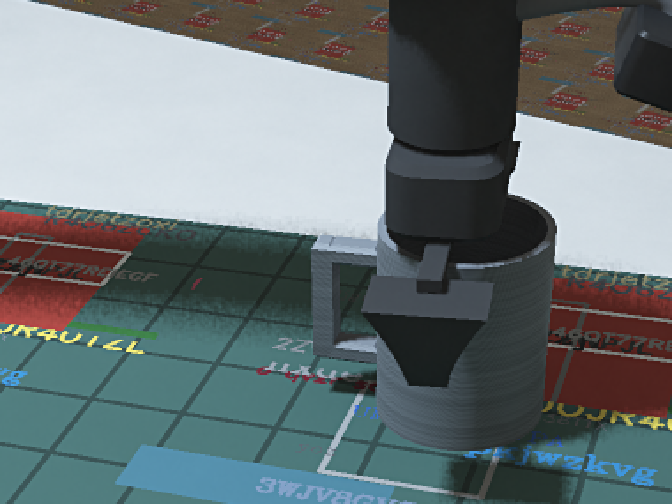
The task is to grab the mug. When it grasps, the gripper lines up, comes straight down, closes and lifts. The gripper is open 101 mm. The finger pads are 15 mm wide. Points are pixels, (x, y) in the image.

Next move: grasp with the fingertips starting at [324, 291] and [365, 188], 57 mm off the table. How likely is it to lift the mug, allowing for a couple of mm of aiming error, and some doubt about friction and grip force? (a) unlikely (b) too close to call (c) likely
c
